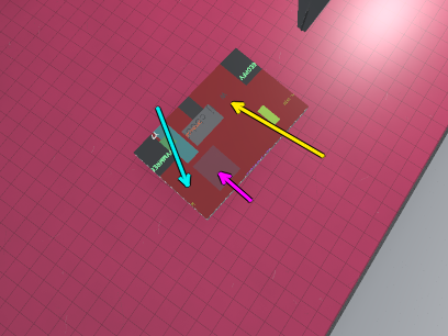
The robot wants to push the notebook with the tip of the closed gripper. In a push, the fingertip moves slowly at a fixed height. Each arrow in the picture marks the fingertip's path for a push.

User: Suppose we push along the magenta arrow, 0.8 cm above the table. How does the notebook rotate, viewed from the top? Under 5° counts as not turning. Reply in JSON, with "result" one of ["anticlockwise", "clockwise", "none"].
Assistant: {"result": "clockwise"}
